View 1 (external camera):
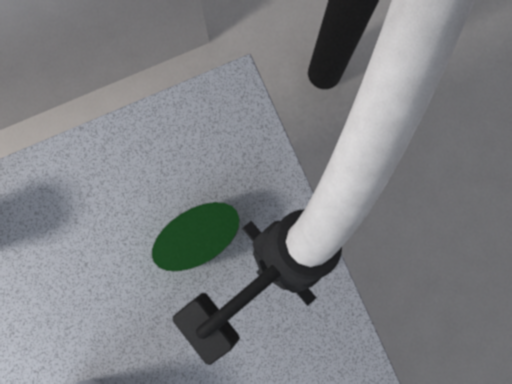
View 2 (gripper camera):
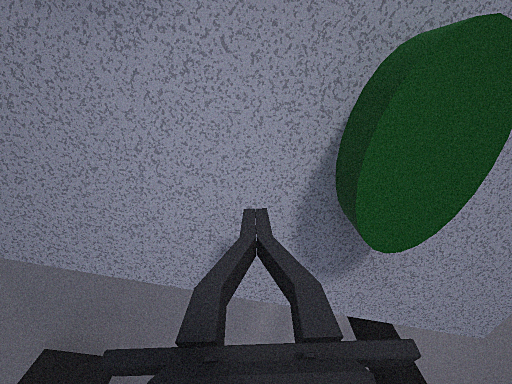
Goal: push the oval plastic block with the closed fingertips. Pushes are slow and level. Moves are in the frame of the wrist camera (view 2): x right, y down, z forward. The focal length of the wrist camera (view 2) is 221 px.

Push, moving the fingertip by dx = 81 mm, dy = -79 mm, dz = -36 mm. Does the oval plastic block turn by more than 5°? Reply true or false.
true

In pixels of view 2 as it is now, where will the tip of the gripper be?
(427, 58)
